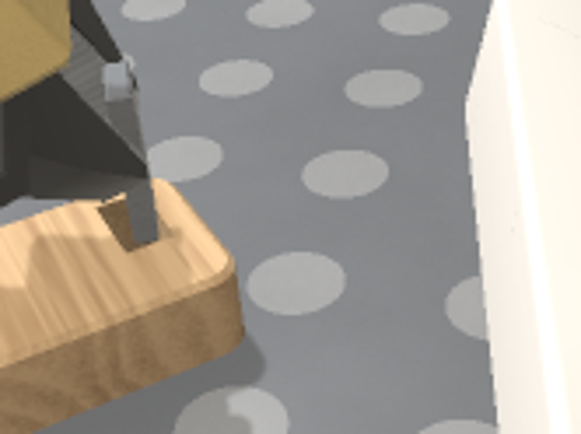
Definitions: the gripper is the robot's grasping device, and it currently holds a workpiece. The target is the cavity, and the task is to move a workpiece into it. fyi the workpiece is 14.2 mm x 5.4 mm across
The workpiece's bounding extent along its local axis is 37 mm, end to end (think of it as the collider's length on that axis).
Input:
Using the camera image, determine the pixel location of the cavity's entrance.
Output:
[134, 221]
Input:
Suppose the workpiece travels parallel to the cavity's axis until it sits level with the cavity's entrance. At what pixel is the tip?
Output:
[146, 225]
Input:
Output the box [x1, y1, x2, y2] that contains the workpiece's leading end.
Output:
[135, 205, 157, 243]
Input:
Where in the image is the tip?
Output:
[145, 224]
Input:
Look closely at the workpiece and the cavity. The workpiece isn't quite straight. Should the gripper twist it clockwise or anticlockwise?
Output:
anticlockwise
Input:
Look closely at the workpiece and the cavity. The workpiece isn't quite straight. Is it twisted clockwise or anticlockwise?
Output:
clockwise
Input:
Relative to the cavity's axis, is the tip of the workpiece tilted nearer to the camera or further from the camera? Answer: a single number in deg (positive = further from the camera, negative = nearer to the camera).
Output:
2.5
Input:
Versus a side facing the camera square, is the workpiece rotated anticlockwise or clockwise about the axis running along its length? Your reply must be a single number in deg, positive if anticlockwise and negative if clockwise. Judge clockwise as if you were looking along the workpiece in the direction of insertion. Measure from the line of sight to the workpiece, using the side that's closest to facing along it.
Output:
-3.2
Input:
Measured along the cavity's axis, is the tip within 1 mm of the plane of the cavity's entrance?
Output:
yes
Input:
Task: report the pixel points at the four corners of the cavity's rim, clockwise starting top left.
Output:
[95, 207], [142, 191], [175, 235], [126, 253]
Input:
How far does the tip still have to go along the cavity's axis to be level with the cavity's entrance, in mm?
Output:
0 mm
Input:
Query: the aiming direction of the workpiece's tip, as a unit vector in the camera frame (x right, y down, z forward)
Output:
[0.08, 0.81, 0.59]
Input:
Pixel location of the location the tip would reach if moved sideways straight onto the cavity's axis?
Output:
[134, 219]
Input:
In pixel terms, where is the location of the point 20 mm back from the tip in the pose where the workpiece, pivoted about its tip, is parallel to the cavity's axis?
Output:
[131, 146]
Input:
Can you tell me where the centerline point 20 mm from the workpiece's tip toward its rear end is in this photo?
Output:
[130, 148]
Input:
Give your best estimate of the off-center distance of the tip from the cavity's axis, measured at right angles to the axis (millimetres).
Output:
3
